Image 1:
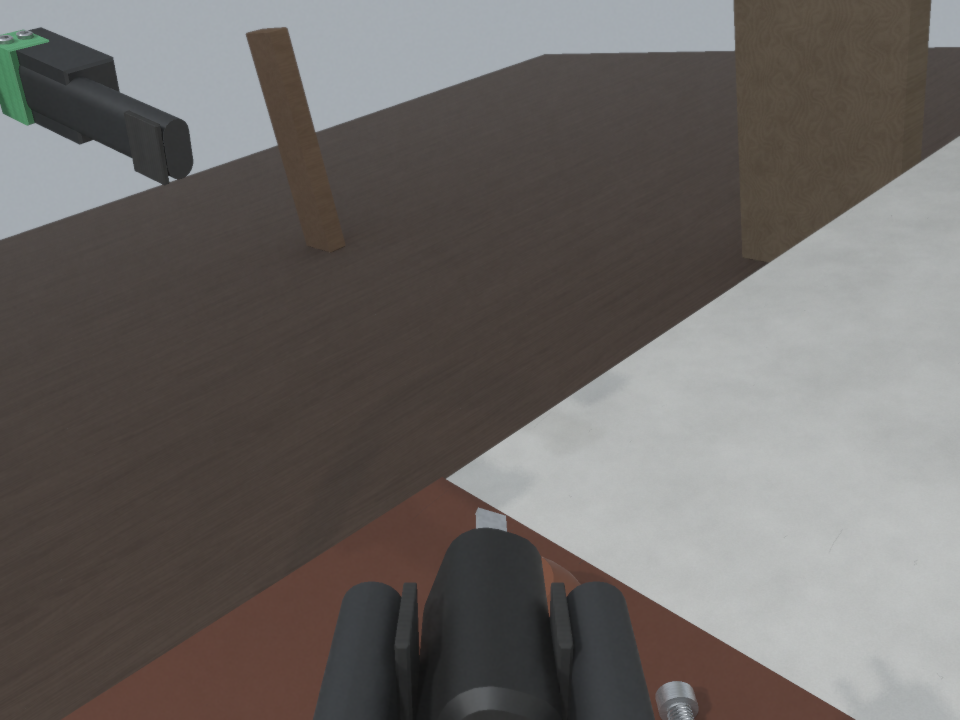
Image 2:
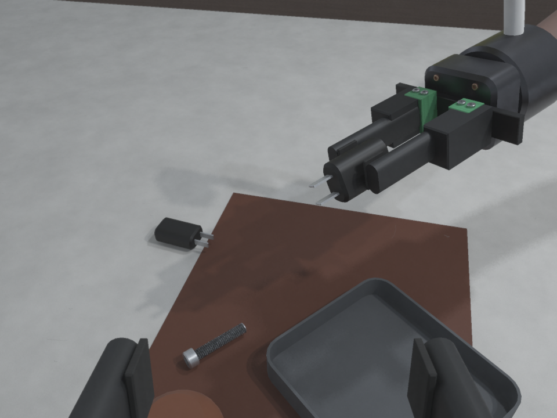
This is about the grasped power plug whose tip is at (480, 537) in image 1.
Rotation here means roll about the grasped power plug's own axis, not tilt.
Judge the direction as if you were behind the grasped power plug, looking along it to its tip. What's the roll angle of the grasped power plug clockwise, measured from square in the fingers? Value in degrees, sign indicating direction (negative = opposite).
20

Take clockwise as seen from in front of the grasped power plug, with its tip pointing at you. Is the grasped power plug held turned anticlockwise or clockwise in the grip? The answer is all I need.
Anticlockwise
